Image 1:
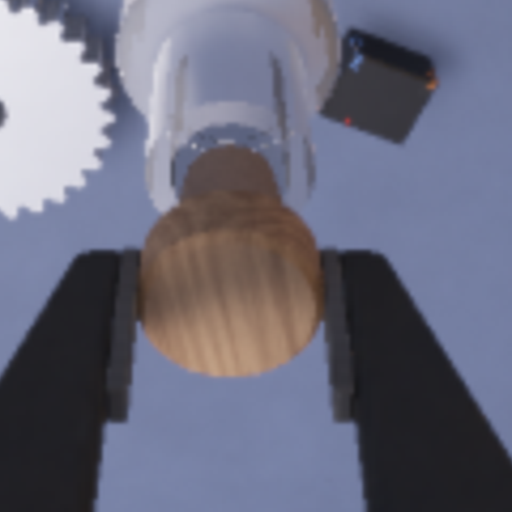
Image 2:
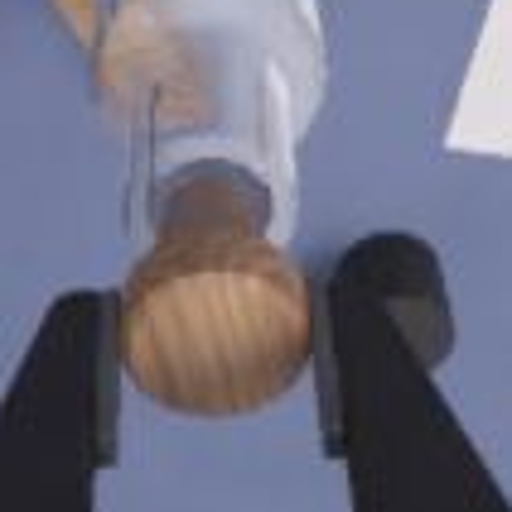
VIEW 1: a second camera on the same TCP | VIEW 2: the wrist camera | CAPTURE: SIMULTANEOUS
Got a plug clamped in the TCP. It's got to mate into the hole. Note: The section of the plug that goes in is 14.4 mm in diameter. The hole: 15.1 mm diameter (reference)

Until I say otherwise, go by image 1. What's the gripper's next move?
It's lined up and straight, so push it straight in.
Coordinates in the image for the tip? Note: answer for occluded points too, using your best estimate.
(230,183)
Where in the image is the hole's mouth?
(230,175)
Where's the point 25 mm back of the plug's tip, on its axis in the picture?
(230,307)
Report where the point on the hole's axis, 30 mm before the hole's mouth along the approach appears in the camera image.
(231,327)
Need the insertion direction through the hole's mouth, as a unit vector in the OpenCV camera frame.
[-0.01, -0.55, 0.83]
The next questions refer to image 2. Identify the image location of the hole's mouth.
(210,210)
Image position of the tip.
(210,215)
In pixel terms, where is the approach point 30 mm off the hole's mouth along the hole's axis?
(215,372)
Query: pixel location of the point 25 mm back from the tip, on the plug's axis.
(215,349)
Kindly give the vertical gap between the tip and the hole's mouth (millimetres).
1.4 mm
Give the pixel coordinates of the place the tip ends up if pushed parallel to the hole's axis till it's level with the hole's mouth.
(210,208)
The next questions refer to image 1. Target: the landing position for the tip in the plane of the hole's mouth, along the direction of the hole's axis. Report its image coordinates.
(230,177)
